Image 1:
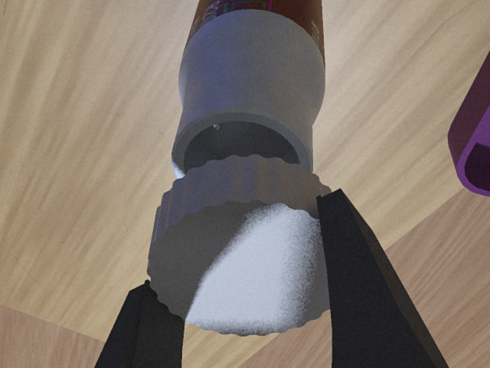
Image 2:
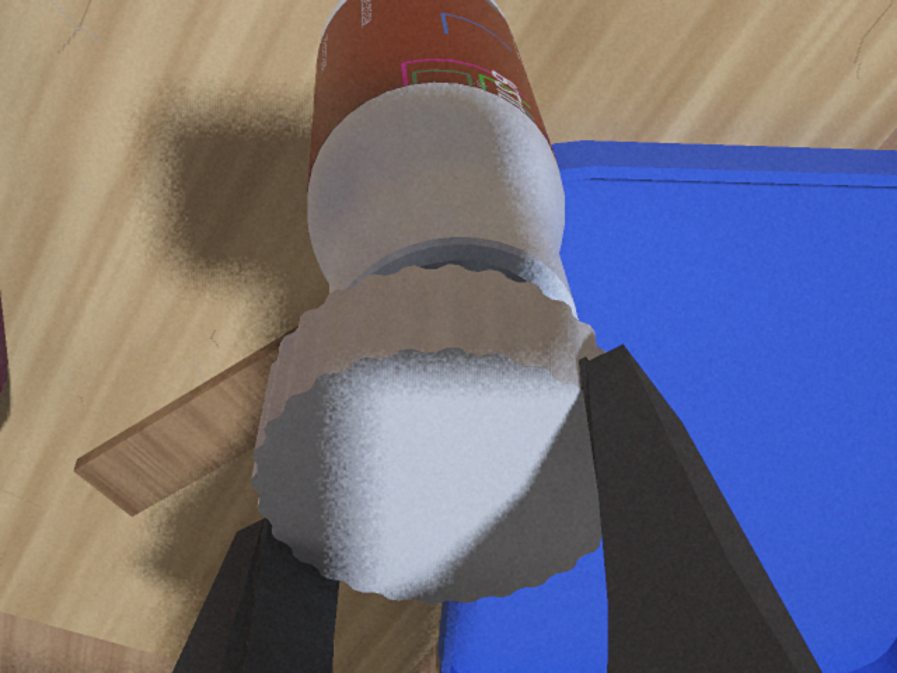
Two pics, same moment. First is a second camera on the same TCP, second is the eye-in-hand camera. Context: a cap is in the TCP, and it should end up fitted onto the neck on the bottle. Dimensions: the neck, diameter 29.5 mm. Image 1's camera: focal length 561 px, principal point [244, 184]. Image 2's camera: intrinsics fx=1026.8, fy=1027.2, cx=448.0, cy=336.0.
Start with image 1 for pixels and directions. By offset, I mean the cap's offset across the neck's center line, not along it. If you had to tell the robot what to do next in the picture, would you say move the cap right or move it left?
I'd say move it left.

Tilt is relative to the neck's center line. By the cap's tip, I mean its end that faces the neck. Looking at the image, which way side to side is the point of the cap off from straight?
Left

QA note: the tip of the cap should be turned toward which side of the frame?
Right

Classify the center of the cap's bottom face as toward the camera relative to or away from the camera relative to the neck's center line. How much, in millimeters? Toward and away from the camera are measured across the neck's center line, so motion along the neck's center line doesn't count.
3.1 mm away

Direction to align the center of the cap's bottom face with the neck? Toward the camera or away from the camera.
toward

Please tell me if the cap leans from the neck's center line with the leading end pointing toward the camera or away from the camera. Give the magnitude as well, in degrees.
3.5° away

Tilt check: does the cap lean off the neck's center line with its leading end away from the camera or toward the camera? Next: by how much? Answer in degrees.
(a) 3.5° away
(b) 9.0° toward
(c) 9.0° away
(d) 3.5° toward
a

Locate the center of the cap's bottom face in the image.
[248, 228]

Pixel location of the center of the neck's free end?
[241, 168]

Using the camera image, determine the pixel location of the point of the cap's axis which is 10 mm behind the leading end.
[248, 268]

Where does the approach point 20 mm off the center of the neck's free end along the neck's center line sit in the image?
[232, 241]

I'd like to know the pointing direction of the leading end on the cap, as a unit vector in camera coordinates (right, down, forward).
[0.00, -0.64, 0.77]

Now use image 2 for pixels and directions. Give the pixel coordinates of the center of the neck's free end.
[454, 348]

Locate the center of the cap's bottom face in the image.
[441, 404]

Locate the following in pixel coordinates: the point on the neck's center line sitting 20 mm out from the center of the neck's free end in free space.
[470, 467]

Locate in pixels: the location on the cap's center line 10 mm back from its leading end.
[441, 476]

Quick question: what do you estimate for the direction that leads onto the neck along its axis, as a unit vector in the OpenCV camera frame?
[-0.08, -0.60, 0.80]

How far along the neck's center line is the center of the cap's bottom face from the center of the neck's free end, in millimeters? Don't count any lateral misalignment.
13.8 mm

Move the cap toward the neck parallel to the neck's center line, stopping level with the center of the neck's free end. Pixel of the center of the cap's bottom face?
[433, 326]

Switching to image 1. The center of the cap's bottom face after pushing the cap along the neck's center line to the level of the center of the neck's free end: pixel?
[253, 180]
